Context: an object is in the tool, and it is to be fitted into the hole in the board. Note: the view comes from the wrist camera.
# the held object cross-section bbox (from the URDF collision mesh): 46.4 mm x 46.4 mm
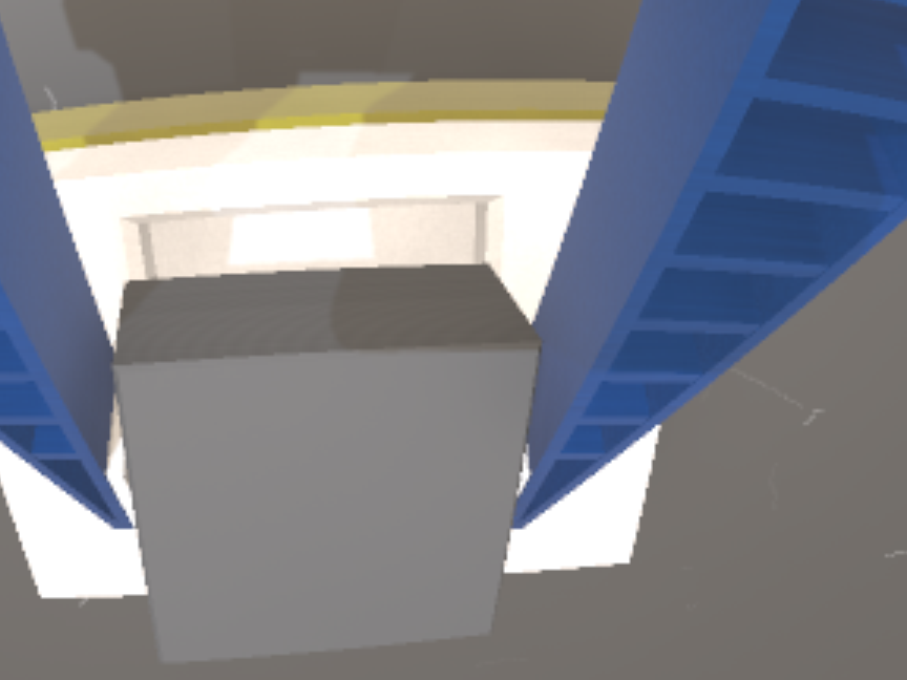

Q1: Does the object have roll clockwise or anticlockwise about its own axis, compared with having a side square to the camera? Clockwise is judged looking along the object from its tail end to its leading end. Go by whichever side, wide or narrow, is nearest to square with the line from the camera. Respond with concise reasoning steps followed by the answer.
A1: Across its leading end, its midline runs from [147, 432] to [467, 410]
Square to the camera, that would run from [152, 454] to [467, 388]
So it's rolled about 10° clockwise
Final answer: Clockwise

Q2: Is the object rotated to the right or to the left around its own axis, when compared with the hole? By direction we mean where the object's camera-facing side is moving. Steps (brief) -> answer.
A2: Across its leading end, its midline runs from [147, 432] to [467, 410]
Matched to the hole, that would run from [148, 439] to [467, 403]
So it's rolled about 3° to the right
Final answer: Right

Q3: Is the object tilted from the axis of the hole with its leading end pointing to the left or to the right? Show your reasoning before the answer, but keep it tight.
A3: Leading end at [310, 420]
20 mm back along its center line: [329, 512]
If it were straight, that would be at [314, 515]
The difference has a component of 15.1 px to the right
At about 8.25 px/mm, that's 15.1 / 8.25 = 1.8 mm
Its tail end leans asin(1.8 / 20) = 5° that way, so its leading end points to the left
Final answer: Left

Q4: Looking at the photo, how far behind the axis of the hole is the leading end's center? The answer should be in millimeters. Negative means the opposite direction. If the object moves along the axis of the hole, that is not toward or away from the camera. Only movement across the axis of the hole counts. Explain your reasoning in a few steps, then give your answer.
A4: Leading end at [310, 420], hole at [321, 367]
Gap along the axis ≈ 11.8 mm
Pushed straight in, it lands at [308, 375]
Its miss has a component of 7.3 px away from the viewer
Scale that way ≈ 5.68 px/mm
Offset = 7.3 / 5.68 = 1.3 mm
Final answer: 1.3
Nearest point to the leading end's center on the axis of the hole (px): [324, 412]
